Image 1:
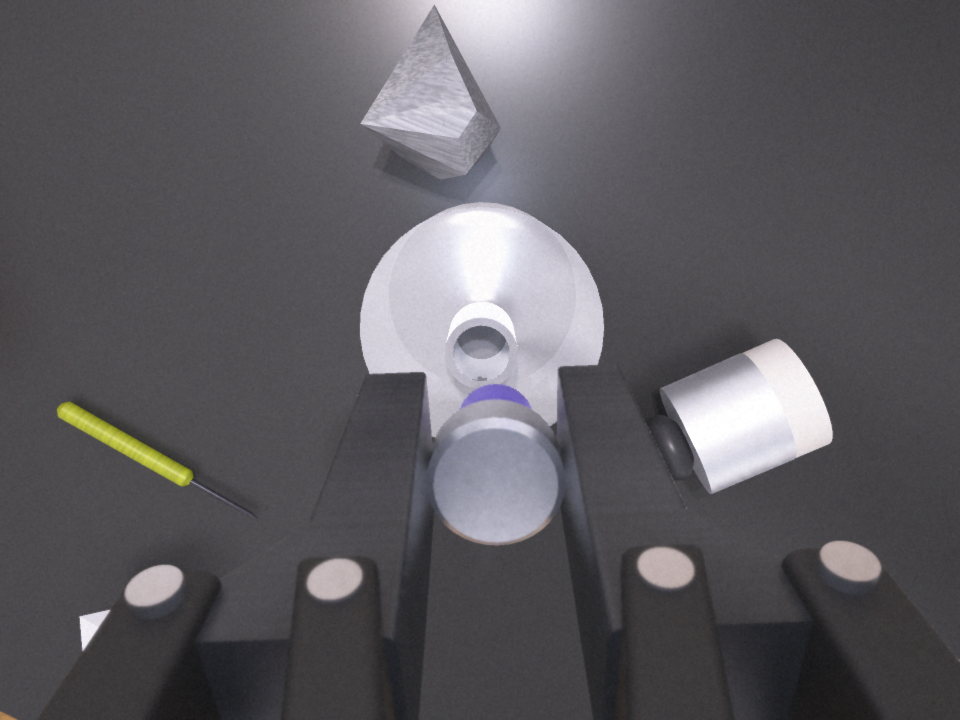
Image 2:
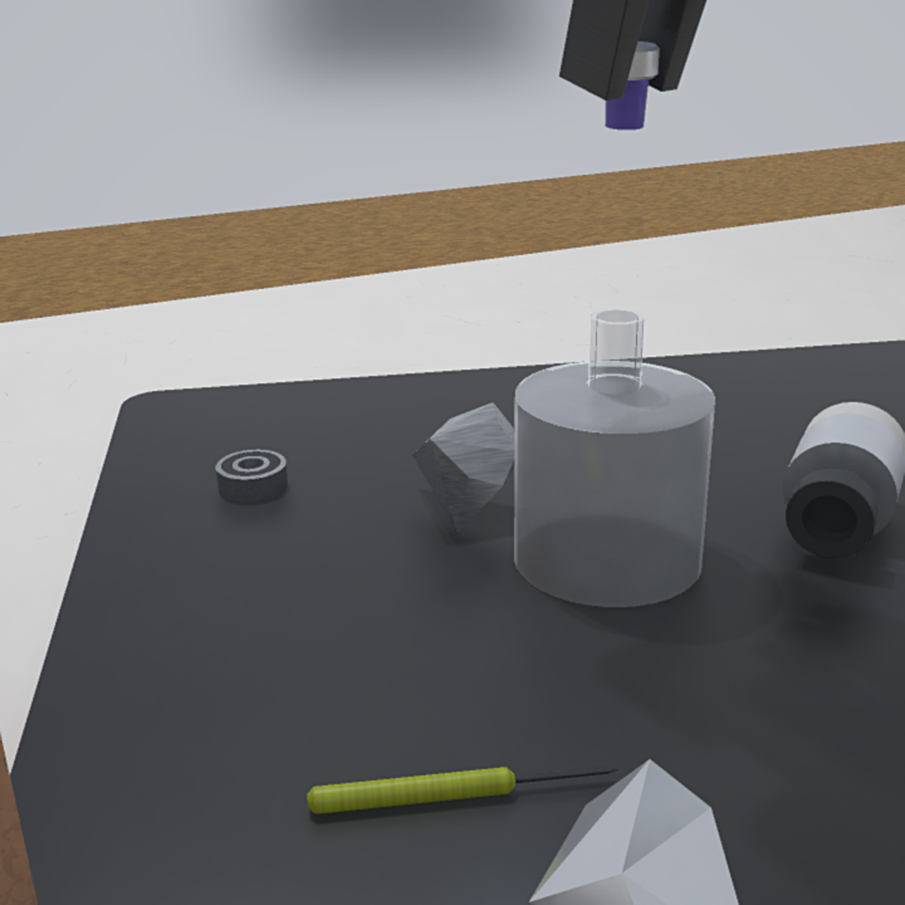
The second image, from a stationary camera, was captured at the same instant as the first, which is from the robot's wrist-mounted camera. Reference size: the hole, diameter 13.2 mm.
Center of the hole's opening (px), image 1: (481, 353)
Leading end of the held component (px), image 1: (495, 420)
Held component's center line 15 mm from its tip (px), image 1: (495, 459)
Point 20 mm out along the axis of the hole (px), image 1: (480, 374)
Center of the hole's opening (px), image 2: (617, 316)
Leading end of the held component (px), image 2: (624, 126)
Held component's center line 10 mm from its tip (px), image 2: (626, 92)
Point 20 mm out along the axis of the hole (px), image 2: (620, 254)
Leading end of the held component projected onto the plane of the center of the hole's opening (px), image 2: (616, 312)
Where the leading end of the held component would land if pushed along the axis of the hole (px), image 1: (491, 342)
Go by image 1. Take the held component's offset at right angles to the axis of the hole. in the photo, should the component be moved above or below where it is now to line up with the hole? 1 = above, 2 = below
2
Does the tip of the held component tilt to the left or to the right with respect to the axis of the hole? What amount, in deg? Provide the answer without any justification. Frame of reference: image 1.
1 deg right
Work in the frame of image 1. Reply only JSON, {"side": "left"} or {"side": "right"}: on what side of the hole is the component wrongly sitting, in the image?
{"side": "right"}
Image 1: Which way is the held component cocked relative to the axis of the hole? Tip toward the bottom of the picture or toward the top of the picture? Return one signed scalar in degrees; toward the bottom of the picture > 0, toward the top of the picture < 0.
-3
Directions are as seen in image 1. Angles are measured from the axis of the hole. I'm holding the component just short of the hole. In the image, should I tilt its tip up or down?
Down
